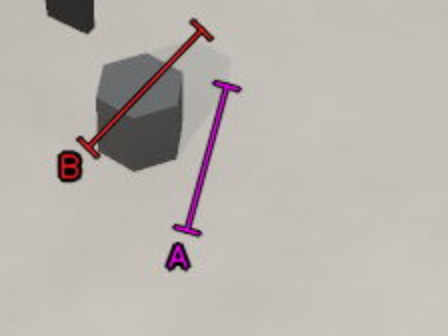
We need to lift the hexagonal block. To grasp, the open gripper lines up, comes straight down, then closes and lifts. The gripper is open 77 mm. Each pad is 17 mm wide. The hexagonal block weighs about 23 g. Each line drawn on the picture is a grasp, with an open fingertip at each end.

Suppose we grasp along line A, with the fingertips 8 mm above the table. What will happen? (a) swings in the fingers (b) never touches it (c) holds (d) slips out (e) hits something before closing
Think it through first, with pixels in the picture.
Open fingertips: [187, 230] and [226, 86]
Way in: clear.
Between the pads: nothing. They close 4 mm to the side of it.
Answer: b
